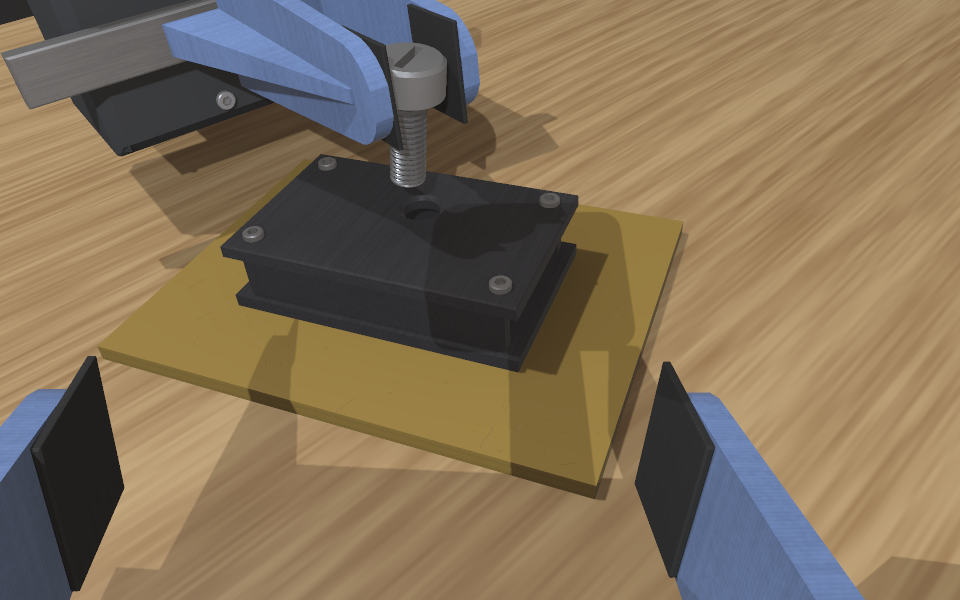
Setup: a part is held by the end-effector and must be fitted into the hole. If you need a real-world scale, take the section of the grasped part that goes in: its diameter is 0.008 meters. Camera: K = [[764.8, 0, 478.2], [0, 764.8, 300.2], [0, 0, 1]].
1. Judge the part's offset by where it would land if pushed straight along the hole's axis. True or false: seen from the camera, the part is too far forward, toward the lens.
True

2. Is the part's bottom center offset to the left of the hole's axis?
Yes

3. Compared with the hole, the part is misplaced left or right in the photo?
Left

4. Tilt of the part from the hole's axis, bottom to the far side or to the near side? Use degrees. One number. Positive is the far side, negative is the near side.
3.2

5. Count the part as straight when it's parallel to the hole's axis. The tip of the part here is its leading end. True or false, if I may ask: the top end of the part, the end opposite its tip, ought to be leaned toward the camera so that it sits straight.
False

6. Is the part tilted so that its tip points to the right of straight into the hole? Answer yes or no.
no

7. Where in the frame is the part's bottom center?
(408, 178)

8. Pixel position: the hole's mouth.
(421, 207)

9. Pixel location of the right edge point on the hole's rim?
(440, 205)

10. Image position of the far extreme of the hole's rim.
(420, 197)

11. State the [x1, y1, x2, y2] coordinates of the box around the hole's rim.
[402, 197, 440, 217]

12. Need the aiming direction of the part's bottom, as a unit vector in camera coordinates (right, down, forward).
[-0.07, 0.74, 0.67]

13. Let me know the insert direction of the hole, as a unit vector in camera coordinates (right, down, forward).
[0.05, 0.77, 0.64]

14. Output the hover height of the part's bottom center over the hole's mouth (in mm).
11

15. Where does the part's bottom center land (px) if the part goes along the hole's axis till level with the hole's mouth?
(413, 221)

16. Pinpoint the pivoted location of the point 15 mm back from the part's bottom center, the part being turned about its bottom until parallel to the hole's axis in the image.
(400, 115)
